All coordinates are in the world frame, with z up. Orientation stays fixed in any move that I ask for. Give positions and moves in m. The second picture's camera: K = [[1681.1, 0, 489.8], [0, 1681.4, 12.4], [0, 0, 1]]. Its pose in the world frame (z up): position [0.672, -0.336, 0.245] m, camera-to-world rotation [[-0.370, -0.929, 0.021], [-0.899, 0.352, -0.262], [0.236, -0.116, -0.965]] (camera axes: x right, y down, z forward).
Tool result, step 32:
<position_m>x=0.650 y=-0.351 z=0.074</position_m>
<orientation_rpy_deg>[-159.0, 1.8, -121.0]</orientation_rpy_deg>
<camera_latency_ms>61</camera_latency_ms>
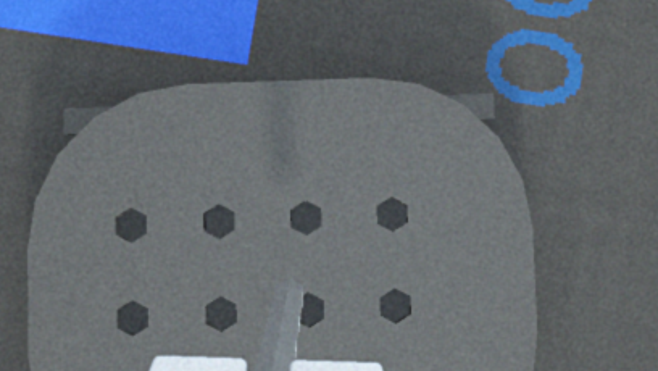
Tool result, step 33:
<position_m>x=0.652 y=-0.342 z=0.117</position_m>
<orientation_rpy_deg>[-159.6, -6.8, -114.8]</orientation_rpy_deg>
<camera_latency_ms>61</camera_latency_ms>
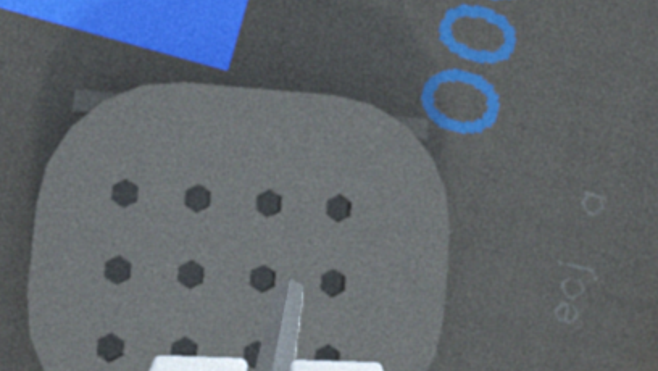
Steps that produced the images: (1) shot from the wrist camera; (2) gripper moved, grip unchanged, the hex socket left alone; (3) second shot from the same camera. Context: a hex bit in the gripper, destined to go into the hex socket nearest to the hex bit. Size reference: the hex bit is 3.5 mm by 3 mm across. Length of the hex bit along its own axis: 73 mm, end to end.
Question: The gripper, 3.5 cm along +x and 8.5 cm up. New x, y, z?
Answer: x=0.687 y=-0.342 z=0.202
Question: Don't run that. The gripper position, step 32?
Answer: x=0.650 y=-0.351 z=0.074
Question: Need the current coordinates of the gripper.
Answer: x=0.652 y=-0.342 z=0.117
